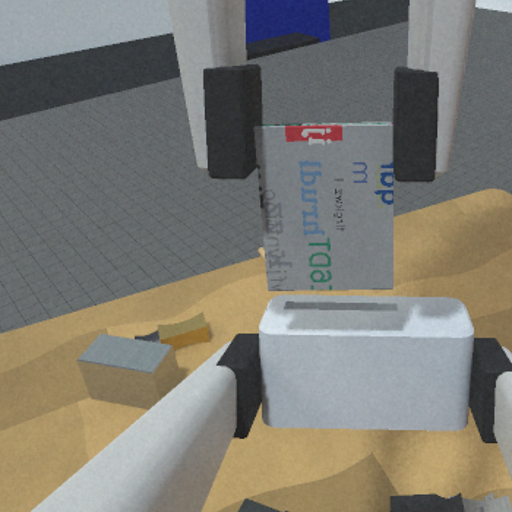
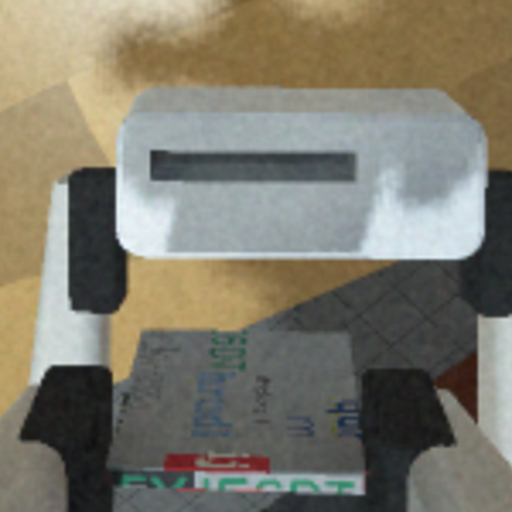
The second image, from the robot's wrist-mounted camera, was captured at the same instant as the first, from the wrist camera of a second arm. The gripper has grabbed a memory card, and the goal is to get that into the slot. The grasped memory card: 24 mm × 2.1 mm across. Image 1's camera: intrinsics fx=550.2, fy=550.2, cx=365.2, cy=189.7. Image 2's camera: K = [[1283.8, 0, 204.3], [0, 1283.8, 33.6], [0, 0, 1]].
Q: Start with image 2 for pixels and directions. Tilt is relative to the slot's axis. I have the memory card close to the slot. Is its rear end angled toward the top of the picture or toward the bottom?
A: Bottom
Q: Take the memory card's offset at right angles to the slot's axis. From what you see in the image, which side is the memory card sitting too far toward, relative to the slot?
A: The left
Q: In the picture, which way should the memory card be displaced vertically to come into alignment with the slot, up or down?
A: Up
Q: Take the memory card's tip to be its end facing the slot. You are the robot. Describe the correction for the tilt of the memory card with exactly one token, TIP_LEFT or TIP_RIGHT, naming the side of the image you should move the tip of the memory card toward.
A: TIP_LEFT
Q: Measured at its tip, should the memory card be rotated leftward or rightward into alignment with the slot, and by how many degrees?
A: Leftward, 2°
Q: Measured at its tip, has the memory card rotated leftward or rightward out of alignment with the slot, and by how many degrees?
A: Rightward, 2°
